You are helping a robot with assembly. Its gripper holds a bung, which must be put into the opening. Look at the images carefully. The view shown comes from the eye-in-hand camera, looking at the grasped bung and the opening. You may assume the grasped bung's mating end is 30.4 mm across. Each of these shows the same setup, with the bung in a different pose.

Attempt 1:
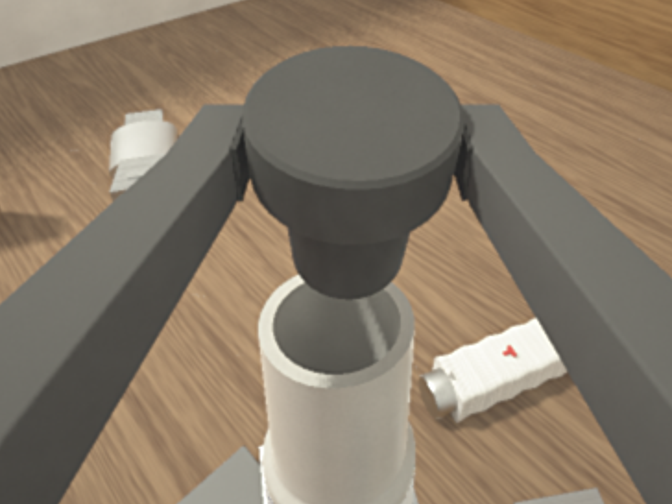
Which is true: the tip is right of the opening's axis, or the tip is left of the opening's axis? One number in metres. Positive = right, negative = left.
0.0029

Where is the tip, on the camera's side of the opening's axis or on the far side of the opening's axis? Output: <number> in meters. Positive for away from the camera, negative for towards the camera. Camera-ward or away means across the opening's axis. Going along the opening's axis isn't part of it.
0.0085

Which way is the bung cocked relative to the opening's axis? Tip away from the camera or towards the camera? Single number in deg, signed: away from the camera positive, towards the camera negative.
13

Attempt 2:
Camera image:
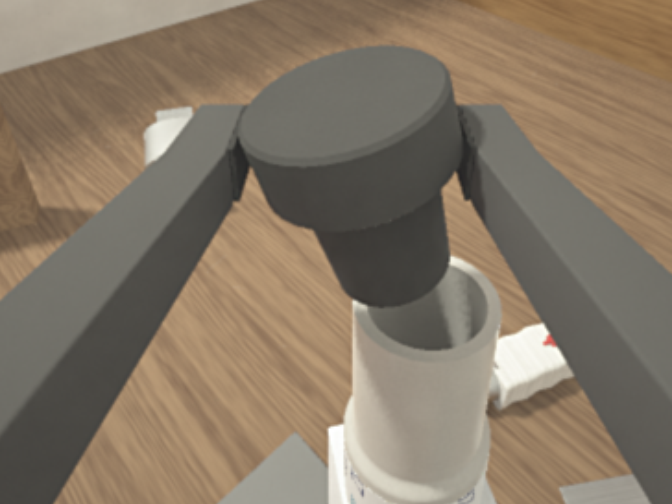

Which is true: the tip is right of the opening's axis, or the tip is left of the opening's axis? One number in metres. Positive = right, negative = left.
-0.0089

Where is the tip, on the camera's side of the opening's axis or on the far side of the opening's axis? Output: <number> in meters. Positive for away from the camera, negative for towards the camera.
-0.0045

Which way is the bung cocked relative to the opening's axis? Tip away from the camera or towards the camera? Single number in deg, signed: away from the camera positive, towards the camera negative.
6
